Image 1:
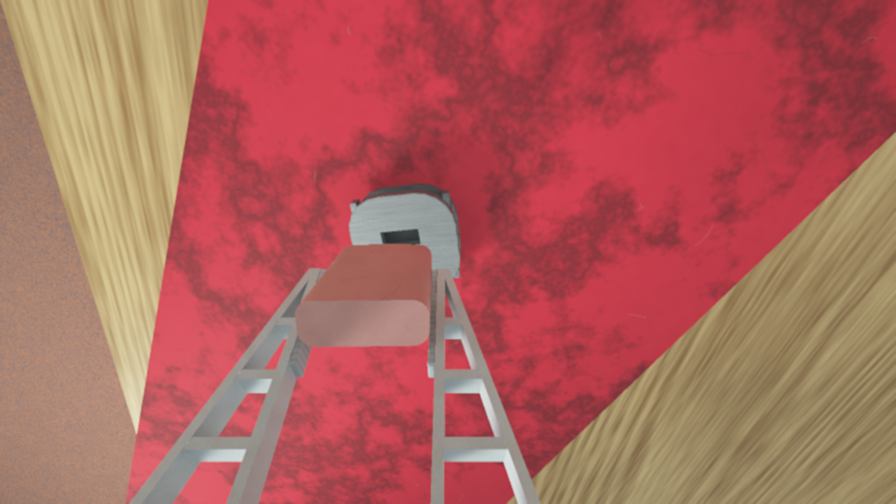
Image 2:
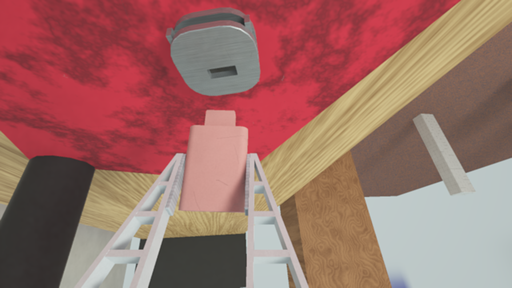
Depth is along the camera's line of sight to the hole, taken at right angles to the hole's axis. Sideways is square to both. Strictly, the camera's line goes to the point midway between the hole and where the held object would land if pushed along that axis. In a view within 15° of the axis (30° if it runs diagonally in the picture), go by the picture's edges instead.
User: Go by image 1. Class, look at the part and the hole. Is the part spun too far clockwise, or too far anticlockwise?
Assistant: clockwise
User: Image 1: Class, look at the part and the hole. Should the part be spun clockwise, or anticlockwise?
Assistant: anticlockwise
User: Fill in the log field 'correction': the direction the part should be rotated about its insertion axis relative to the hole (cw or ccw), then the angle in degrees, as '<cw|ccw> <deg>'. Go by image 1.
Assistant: ccw 7
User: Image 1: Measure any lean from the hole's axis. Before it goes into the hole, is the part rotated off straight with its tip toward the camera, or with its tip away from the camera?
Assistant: It's rotated with its tip away from the camera.
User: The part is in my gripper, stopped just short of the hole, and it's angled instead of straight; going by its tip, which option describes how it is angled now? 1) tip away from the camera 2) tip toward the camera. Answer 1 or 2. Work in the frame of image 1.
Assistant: 1
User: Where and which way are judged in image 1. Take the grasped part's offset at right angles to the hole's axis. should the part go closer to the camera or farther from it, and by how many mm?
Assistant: farther from the camera, 6.6 mm
